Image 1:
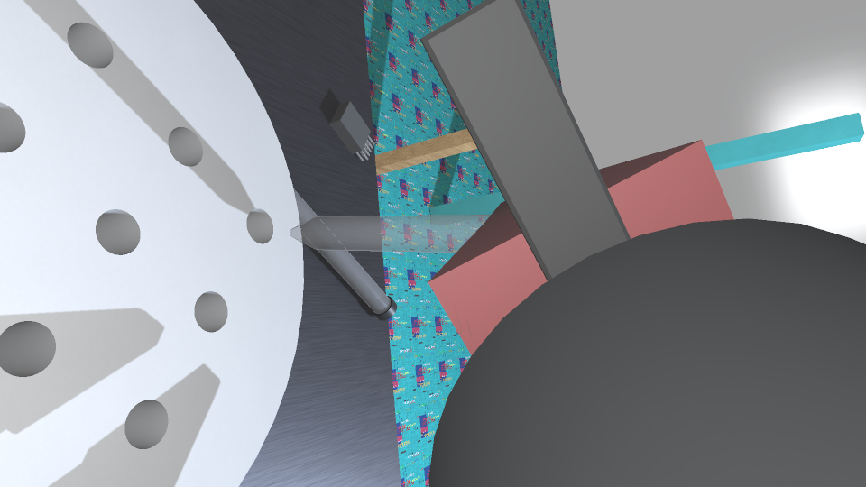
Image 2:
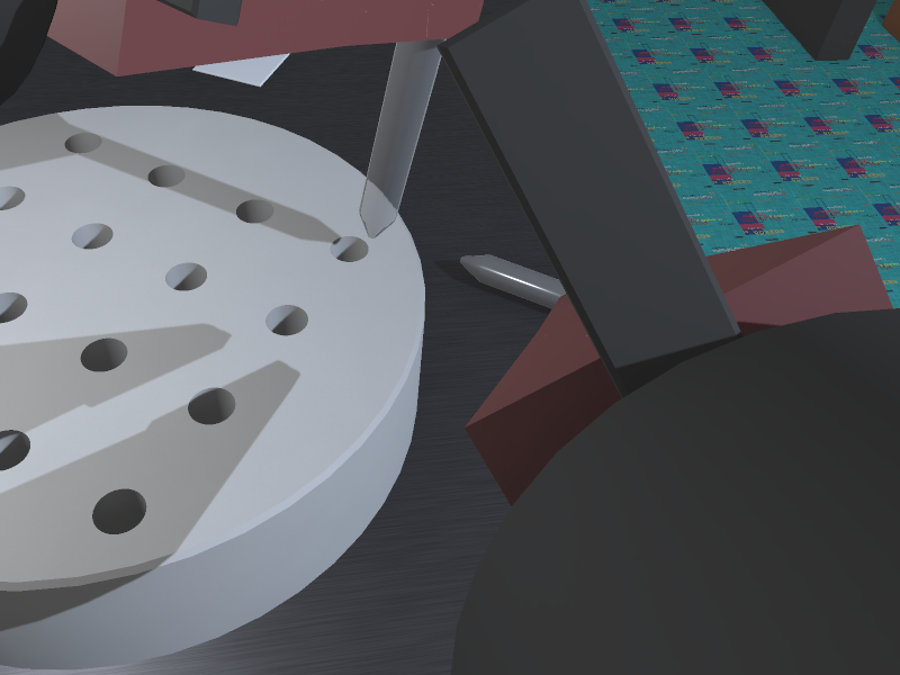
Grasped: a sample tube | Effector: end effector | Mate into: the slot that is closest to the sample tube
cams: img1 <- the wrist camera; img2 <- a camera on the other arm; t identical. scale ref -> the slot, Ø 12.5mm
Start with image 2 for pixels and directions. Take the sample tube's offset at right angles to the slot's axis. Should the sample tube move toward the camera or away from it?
away
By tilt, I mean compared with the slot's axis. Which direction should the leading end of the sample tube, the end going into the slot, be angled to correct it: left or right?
right
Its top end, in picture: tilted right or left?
right
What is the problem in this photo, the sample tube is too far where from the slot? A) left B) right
B
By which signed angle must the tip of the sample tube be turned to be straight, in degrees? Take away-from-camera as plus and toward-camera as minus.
-8°
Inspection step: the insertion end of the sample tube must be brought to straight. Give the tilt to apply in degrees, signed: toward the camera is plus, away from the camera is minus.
8°
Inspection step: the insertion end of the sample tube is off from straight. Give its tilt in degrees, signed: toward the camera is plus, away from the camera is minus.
-8°
